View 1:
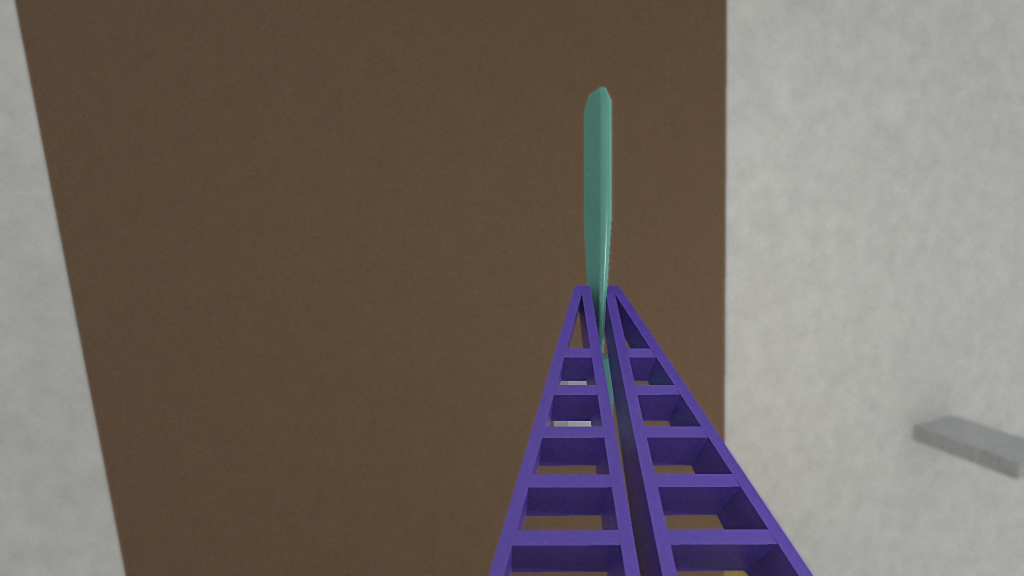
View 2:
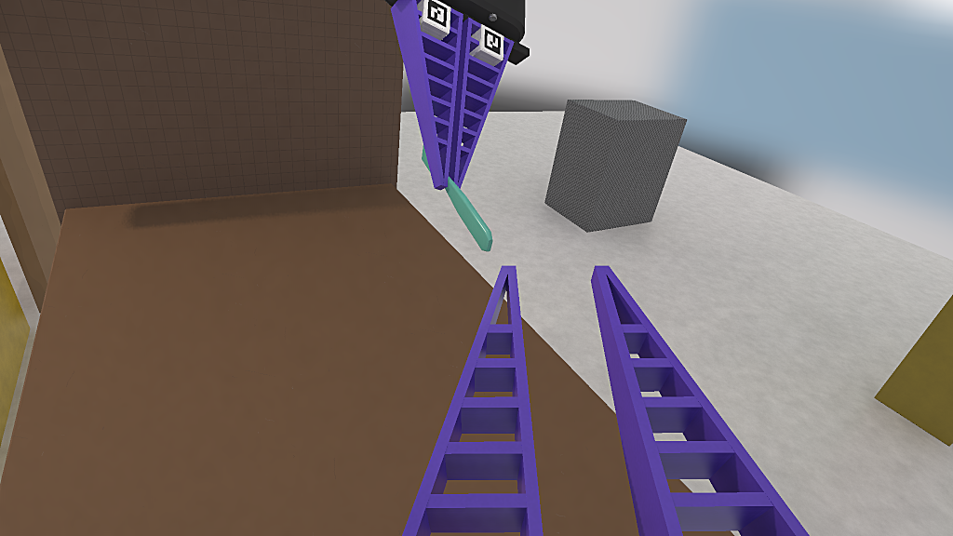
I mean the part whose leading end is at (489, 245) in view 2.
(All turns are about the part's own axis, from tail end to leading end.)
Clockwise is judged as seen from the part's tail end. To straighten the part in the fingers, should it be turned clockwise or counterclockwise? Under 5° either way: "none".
counterclockwise
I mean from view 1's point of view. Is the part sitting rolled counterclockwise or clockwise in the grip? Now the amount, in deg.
18° clockwise
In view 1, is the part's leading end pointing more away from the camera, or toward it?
away
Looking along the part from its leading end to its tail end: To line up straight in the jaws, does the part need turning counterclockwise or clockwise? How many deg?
18° clockwise
